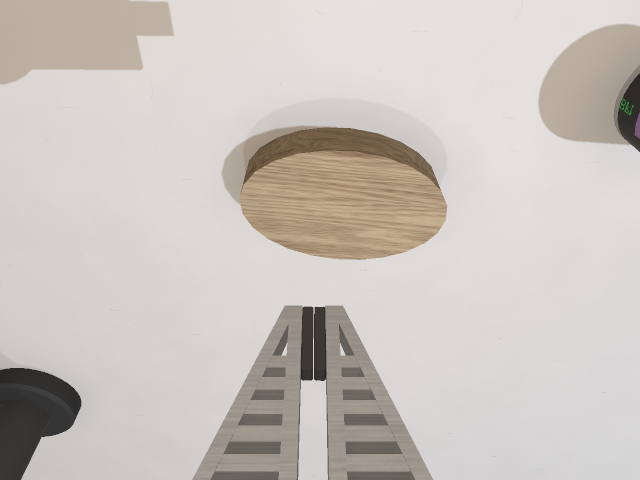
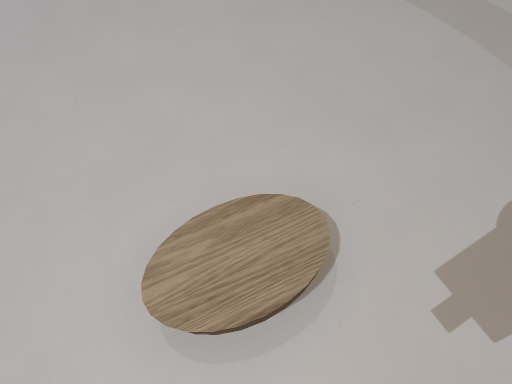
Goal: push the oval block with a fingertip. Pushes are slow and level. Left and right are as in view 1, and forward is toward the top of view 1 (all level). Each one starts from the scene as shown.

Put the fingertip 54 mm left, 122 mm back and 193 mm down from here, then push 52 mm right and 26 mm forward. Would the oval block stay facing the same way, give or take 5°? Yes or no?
Yes

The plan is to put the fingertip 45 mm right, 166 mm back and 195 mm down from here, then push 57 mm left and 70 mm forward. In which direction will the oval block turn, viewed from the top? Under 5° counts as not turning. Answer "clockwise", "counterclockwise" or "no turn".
clockwise

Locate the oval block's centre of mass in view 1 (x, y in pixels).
(343, 196)

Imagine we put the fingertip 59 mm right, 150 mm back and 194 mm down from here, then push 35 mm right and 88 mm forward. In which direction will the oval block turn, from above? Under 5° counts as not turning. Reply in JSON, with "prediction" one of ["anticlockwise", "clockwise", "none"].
{"prediction": "anticlockwise"}

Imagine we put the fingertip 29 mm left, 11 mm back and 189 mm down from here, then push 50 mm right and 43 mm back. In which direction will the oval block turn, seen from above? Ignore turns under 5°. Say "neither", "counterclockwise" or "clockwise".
clockwise

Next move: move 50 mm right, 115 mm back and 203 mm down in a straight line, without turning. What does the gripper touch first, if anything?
The oval block

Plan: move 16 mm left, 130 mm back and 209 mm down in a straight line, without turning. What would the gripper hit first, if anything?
The oval block

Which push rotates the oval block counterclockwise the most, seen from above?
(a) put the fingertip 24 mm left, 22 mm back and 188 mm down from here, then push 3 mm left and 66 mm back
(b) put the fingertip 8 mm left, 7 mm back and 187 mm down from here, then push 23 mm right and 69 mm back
(a)

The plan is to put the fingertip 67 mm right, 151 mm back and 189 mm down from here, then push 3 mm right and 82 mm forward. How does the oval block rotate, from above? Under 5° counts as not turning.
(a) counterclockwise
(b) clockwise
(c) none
a

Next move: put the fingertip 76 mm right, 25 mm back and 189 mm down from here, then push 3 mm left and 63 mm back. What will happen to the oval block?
It slides, and turns clockwise by about 20° (seen from above).
